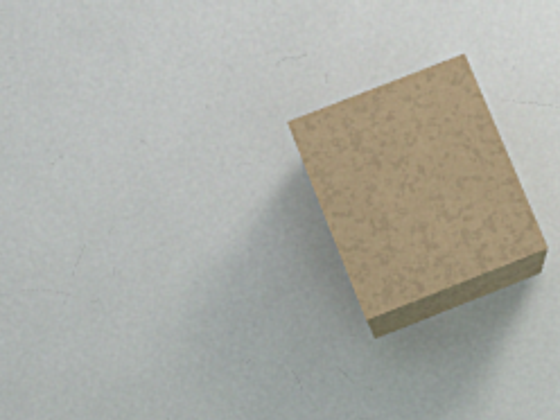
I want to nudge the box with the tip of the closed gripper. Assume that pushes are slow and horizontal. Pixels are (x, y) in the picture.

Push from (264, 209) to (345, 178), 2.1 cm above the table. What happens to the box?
It slides, and turns clockwise by about 10° (seen from above).
